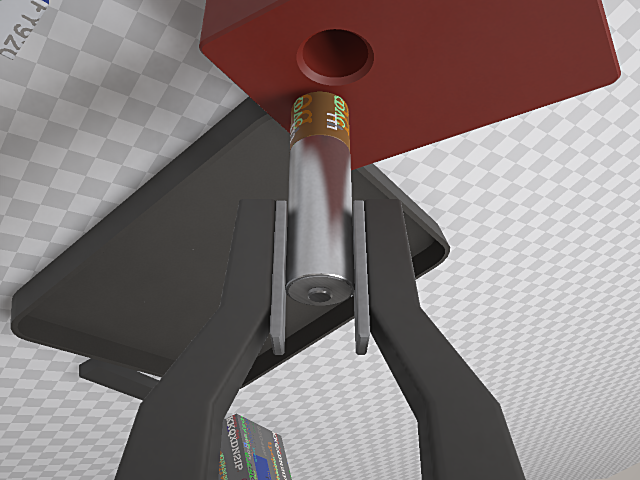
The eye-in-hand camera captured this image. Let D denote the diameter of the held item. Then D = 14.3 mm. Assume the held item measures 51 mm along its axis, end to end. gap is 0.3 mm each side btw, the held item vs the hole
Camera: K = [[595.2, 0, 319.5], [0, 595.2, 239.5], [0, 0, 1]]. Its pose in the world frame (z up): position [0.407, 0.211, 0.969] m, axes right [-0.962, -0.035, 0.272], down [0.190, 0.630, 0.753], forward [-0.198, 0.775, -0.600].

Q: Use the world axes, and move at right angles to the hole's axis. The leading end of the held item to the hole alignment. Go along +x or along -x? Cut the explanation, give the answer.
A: -x
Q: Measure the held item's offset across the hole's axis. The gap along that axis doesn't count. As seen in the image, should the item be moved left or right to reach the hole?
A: Right
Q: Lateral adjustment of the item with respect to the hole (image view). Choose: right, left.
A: Right
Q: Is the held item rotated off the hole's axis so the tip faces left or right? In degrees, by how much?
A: Left, 1.3°
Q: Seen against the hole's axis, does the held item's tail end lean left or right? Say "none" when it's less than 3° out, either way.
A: none
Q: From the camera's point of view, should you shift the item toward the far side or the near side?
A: The near side
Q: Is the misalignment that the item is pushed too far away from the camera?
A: Yes
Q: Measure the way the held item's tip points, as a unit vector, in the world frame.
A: [-0.27, -0.13, -0.96]
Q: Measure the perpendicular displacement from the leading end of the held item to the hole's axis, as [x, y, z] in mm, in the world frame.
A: [-1.8, -15.7, 4.0]
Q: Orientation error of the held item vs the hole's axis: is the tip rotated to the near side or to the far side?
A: Far side
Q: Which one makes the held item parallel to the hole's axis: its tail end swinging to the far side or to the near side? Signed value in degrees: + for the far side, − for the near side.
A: 4.7
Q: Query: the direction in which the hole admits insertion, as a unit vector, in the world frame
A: [-0.28, -0.21, -0.94]
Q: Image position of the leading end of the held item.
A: [319, 111]
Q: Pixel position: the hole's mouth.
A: [335, 58]
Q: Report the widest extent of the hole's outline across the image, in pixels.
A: 66 px
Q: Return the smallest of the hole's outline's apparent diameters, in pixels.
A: 48 px
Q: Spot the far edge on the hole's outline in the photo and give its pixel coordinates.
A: [334, 81]
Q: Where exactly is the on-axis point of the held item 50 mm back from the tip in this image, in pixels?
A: [319, 291]
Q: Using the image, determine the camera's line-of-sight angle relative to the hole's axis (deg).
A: 45.8°
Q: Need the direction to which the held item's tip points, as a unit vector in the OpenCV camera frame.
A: [0.00, -0.85, 0.53]
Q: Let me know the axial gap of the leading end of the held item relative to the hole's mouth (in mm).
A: 2 mm
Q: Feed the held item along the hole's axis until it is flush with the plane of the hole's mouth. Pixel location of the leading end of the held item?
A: [320, 105]
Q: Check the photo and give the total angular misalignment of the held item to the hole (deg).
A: 4.9°
